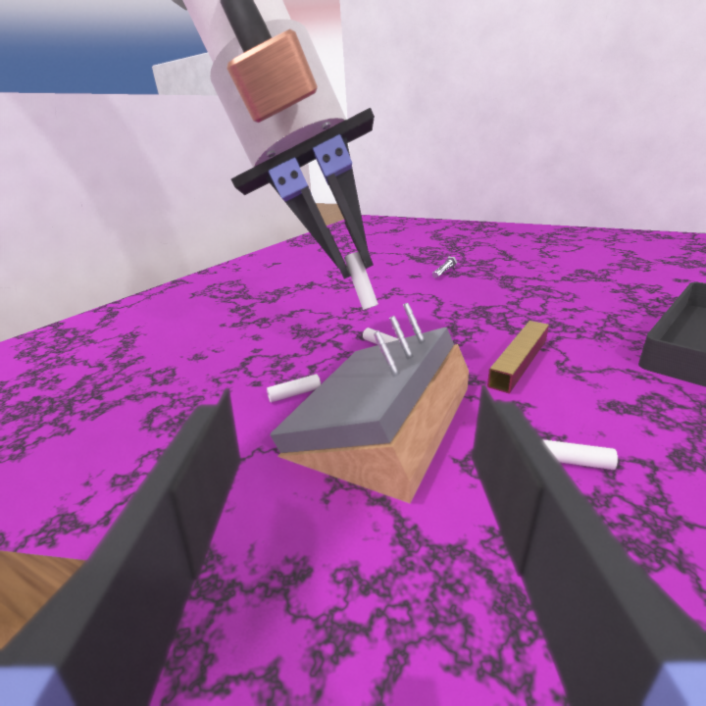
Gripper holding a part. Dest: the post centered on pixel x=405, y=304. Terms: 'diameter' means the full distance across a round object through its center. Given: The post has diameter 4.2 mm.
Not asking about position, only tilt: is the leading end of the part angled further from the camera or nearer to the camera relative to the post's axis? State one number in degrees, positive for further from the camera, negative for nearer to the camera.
-11
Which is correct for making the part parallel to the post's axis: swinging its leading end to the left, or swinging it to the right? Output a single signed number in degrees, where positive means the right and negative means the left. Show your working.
Leading end at [370, 307]
30 mm back along its center line: [354, 262]
If it were straight, that would be at [350, 263]
The difference has a component of 3.8 px to the right
At about 1.62 px/mm, that's 3.8 / 1.62 = 2.3 mm
Its rear end leans asin(2.3 / 30) = 4° that way, so its leading end points to the left
So: 4
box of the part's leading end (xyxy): [363, 304, 378, 310]
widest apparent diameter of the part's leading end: 16 px
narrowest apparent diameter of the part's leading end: 0 px
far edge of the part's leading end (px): [370, 307]
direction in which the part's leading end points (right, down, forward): [0.35, 0.94, 0.07]
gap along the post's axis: 4.1 mm
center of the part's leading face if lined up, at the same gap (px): [402, 297]
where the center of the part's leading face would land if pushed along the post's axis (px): [373, 313]
